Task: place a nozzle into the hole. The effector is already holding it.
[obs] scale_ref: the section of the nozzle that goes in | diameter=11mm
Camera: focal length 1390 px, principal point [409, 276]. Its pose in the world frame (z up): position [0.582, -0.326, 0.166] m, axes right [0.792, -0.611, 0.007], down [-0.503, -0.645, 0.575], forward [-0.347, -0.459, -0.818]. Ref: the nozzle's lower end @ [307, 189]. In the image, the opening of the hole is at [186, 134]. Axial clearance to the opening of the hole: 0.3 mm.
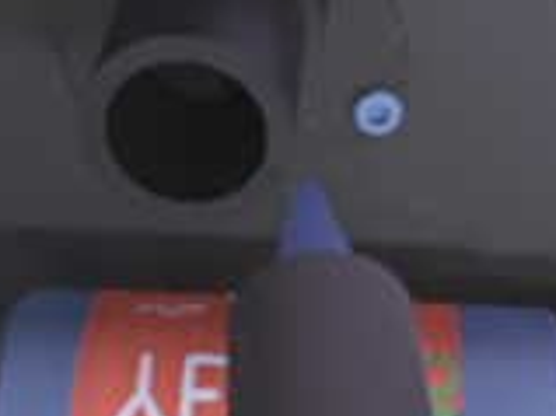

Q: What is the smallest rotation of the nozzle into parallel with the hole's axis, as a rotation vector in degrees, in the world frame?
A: [-4, -5, 0]
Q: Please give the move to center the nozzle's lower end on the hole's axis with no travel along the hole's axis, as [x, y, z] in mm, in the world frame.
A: [-5.6, 12.4, 0.0]
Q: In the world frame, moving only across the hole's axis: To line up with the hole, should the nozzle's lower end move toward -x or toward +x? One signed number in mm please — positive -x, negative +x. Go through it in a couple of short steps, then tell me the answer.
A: Move to the right ≈ -13.0 mm, along [0.64, -0.76, 0.00]
Move further from the camera ≈ -3.7 mm, along [-0.76, -0.64, 0.00]
x: -13.0 × 0.64 + -3.7 × -0.76 = -5.5 mm
So: +5.5
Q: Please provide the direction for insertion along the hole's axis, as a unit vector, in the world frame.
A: [0.00, 0.00, -1.00]
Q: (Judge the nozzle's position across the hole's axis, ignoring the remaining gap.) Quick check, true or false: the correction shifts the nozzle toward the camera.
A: True
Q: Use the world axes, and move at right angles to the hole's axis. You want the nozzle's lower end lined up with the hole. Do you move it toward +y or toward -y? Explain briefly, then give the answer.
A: Move to the right ≈ -13.0 mm, along [0.64, -0.76, 0.00]
Move further from the camera ≈ -3.7 mm, along [-0.76, -0.64, 0.00]
y: -13.0 × -0.76 + -3.7 × -0.64 = 12.2 mm
So: +y
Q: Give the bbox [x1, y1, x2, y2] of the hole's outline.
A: [104, 61, 267, 203]
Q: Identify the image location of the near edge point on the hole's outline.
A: [196, 62]
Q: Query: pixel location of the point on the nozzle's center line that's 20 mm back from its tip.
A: [318, 303]
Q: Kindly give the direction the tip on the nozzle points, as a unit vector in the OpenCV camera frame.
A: [-0.11, -0.57, 0.81]
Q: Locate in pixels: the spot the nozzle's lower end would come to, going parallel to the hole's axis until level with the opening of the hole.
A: [307, 188]
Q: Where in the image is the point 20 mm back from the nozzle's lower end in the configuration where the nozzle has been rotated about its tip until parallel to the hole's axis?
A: [295, 303]
